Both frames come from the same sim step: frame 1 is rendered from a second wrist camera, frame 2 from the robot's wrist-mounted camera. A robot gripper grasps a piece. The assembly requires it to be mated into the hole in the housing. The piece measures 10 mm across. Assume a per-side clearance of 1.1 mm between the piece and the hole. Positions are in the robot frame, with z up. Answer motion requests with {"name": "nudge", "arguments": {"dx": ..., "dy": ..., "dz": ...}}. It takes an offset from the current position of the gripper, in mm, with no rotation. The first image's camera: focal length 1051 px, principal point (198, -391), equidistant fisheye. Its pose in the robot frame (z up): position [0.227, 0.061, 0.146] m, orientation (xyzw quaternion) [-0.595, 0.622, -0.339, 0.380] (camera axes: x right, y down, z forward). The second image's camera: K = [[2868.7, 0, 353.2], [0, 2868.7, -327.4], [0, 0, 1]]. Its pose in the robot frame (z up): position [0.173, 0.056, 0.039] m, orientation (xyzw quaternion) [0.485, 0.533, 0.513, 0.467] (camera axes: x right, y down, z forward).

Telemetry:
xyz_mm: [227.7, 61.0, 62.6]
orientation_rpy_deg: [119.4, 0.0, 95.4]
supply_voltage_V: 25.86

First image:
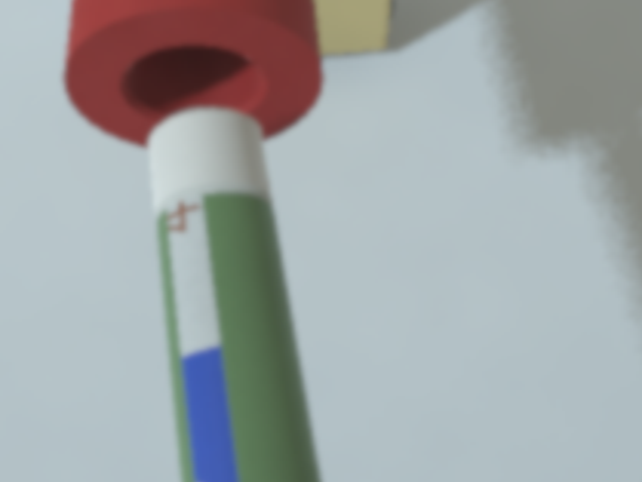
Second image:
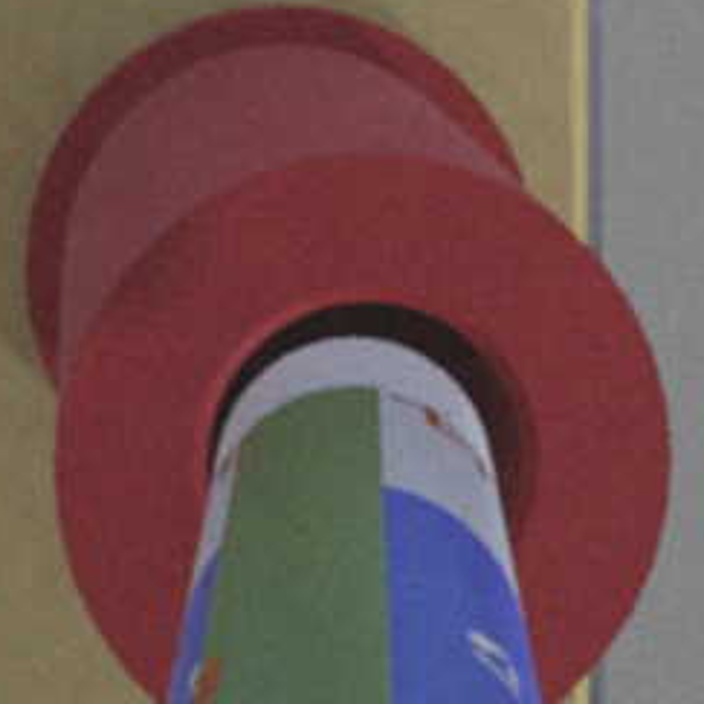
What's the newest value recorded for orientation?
[119.4, 0.0, 95.4]
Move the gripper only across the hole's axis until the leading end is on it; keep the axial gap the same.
{"name": "nudge", "arguments": {"dx": 0.0, "dy": 0.9, "dz": 0.8}}
